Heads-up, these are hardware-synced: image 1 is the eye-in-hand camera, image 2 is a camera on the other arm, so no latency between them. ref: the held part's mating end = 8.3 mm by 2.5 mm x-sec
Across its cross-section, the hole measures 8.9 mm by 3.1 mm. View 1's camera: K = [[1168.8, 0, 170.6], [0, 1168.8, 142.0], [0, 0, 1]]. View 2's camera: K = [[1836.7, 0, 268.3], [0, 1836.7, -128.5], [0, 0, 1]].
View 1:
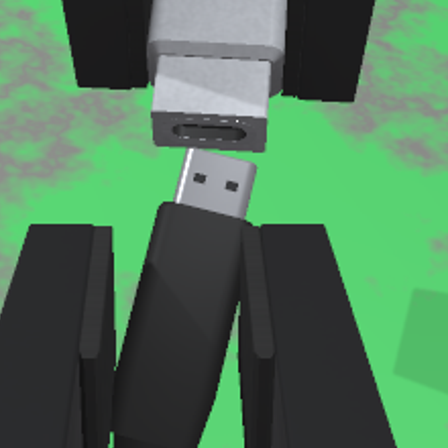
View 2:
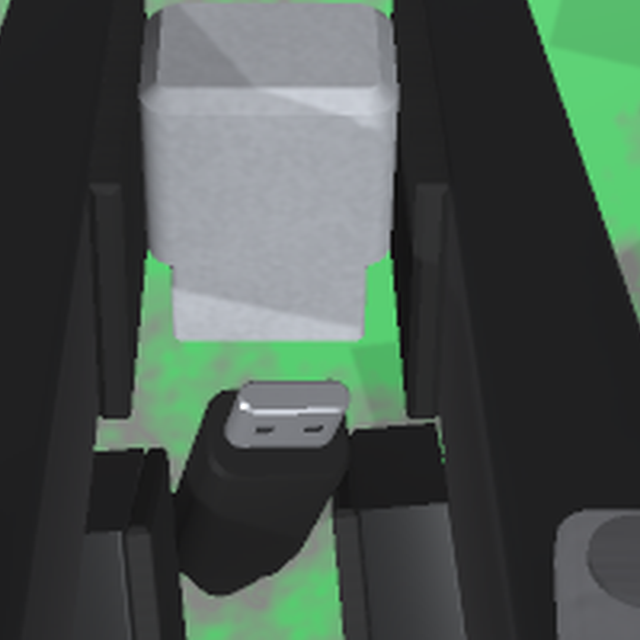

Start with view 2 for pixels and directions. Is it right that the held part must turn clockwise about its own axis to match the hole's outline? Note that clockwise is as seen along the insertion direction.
No
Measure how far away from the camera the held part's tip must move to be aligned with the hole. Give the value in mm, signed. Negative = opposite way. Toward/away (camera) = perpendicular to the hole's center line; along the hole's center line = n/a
4
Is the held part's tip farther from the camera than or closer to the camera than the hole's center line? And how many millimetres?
Closer, 4 mm
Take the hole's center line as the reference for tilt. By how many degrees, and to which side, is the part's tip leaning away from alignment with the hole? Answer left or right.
10 degrees, right
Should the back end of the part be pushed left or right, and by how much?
Right, 10°
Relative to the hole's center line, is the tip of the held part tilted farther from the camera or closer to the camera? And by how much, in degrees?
Closer, 17°
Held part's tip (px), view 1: [222, 156]
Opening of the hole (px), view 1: [209, 132]
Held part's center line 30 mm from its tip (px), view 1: [156, 422]
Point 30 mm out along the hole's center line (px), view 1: [186, 372]
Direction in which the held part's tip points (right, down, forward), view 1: [0.24, -0.94, 0.24]
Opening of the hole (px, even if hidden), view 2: [268, 298]
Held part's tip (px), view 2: [295, 395]
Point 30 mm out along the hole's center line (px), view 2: [268, 549]
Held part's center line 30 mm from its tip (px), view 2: [233, 532]
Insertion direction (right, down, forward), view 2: [0.00, -0.82, -0.57]
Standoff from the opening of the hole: 6 mm
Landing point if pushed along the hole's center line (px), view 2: [296, 341]
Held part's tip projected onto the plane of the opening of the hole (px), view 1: [225, 114]
